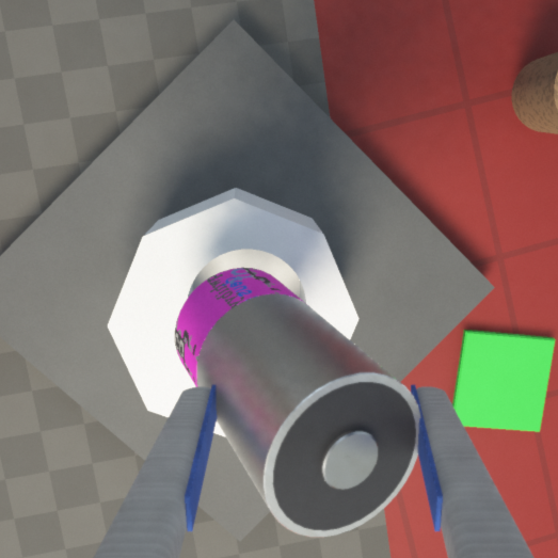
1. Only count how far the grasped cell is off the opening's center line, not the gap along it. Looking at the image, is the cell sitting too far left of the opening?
Yes

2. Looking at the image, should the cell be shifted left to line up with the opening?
No

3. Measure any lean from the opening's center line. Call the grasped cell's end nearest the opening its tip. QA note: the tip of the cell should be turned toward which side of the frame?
Right

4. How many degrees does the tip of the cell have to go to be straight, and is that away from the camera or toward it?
7°, away from the camera

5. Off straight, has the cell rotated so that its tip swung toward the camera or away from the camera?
Toward the camera
